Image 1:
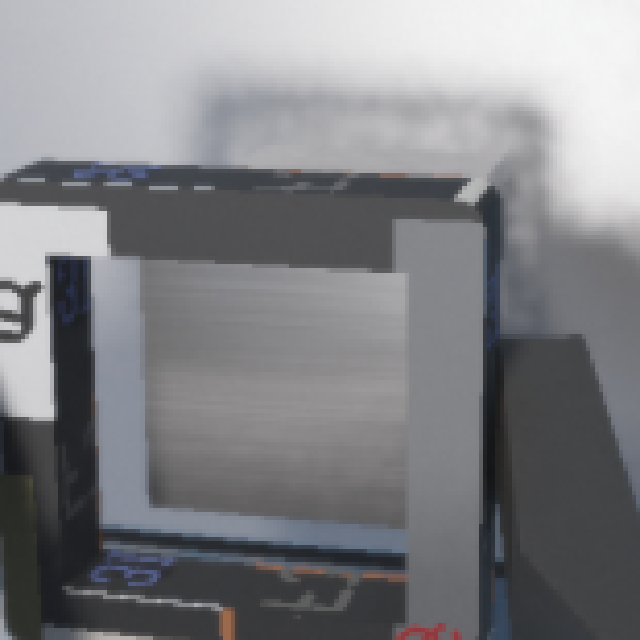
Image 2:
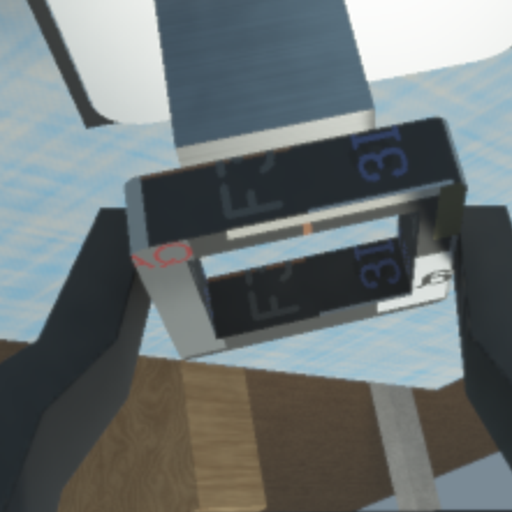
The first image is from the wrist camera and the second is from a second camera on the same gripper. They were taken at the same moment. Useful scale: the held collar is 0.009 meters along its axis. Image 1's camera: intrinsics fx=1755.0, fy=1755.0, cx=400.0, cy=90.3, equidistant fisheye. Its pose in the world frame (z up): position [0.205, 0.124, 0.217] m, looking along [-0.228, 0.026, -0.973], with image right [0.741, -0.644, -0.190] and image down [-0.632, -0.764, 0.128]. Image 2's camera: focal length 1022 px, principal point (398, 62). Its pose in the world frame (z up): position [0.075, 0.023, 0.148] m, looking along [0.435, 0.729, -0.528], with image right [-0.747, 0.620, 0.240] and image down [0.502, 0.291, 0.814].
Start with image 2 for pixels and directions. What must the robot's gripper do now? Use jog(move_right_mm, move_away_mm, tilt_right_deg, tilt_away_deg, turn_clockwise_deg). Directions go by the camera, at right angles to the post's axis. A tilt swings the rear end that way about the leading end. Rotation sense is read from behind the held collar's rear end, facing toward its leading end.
jog(-0.7, 0.4, 0, 0, 0)
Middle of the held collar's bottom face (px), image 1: (258, 405)
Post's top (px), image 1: (287, 377)
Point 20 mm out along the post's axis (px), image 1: (215, 458)
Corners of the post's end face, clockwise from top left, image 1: (139, 221), (439, 235), (436, 531), (148, 506)
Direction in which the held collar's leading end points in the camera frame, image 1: [0.19, -0.13, 0.97]
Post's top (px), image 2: (283, 174)
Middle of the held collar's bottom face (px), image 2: (297, 215)
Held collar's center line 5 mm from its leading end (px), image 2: (305, 251)
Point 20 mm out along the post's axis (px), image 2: (313, 319)
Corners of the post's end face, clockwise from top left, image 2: (174, 148), (375, 109), (374, 196), (202, 232)
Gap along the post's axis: 6 mm
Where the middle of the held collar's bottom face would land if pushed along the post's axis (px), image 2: (288, 172)
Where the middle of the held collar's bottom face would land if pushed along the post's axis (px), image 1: (279, 382)
